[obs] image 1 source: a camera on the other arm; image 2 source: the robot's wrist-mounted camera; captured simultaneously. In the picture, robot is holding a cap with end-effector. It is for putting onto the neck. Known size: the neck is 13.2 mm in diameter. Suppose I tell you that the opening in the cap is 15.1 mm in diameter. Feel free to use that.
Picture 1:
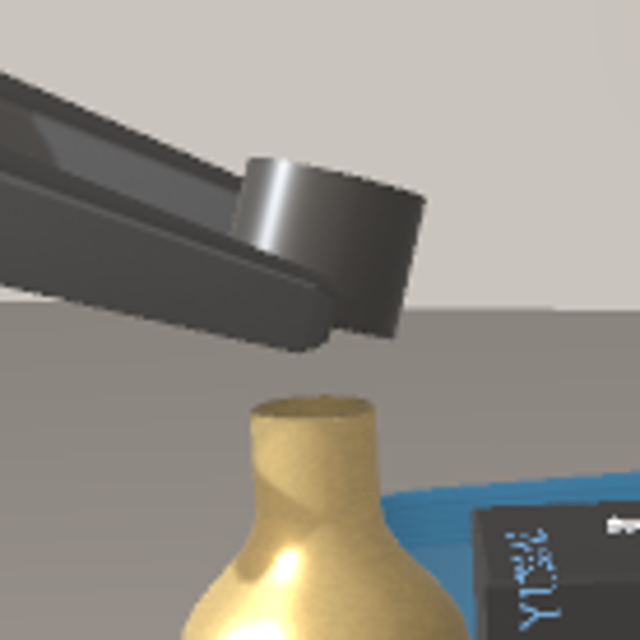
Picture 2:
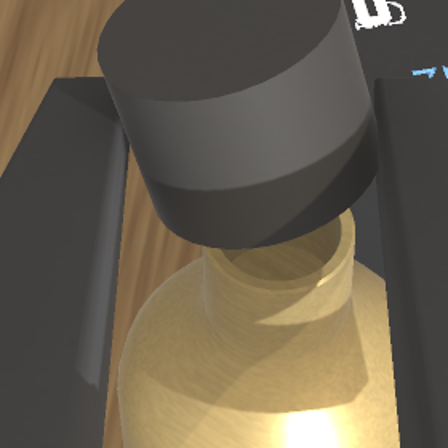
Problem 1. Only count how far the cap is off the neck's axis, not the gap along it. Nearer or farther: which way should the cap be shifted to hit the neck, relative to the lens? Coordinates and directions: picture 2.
Farther
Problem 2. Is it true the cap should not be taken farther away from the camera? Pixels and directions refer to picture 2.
No
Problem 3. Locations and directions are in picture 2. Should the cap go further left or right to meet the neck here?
right
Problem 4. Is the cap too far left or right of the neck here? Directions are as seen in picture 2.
left
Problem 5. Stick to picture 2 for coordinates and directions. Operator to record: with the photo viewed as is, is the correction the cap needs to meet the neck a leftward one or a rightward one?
Rightward
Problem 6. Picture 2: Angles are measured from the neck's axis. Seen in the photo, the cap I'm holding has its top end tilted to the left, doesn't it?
Yes
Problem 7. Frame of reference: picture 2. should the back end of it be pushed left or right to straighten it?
right
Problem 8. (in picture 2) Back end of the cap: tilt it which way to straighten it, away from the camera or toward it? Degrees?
Toward the camera, 13.2°
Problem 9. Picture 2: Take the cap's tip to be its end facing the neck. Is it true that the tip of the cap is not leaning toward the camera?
No
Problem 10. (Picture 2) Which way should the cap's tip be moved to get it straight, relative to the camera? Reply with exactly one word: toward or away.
away
